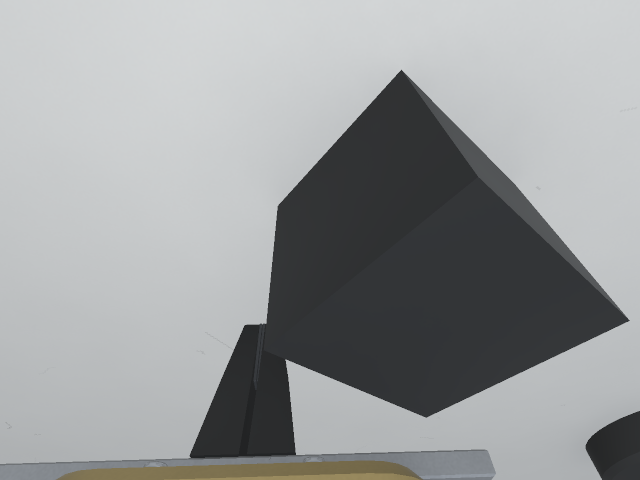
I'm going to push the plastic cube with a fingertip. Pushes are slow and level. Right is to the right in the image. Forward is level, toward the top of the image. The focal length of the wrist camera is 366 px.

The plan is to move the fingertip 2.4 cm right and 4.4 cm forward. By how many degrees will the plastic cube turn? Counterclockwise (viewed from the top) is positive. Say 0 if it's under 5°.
-17

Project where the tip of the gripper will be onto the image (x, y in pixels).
(333, 230)

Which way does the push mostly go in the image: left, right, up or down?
up
